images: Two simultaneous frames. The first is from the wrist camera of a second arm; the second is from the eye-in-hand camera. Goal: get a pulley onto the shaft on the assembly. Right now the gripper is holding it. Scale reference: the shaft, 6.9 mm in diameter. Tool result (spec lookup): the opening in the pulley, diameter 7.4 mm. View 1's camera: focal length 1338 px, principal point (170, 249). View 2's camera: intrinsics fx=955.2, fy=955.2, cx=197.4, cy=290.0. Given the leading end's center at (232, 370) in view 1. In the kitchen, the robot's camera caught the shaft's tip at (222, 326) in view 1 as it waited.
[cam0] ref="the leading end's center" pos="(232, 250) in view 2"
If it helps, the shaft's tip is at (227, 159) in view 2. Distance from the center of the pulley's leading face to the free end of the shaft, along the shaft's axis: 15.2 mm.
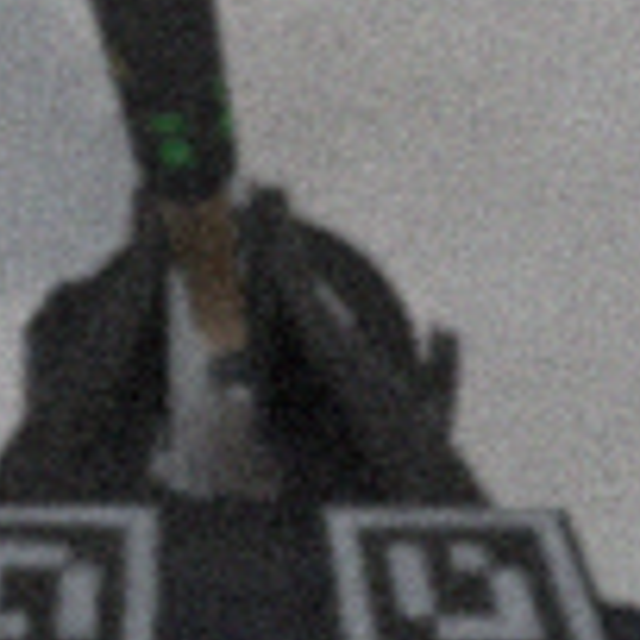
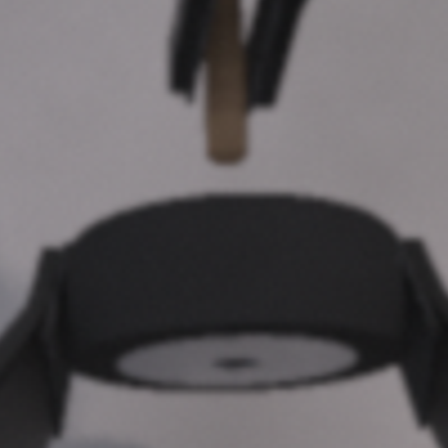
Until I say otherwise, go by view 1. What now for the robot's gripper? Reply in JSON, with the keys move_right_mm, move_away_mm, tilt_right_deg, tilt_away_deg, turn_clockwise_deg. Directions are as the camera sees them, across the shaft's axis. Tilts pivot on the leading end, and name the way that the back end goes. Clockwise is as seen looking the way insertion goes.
{"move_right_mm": -0.1, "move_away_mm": 0.1, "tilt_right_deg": 0, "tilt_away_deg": 0, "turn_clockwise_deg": 0}
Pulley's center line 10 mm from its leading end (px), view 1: (238, 395)
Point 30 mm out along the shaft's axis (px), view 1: (239, 406)
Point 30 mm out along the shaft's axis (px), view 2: (235, 345)
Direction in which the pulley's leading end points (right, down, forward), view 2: [-0.03, -0.96, 0.27]
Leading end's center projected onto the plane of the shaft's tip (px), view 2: (228, 159)
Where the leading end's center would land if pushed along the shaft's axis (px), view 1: (223, 326)
